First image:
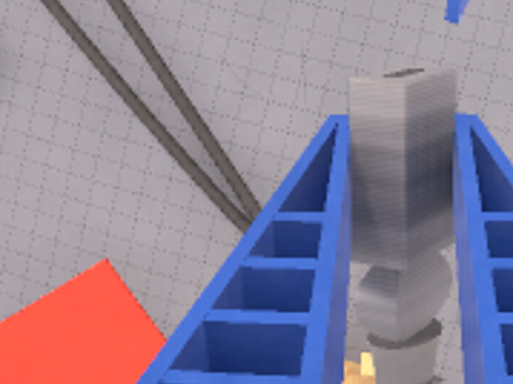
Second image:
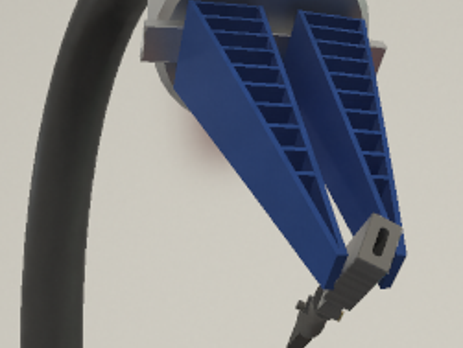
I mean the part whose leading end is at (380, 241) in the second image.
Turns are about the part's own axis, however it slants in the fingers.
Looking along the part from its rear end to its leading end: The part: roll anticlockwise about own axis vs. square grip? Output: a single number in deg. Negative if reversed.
+30
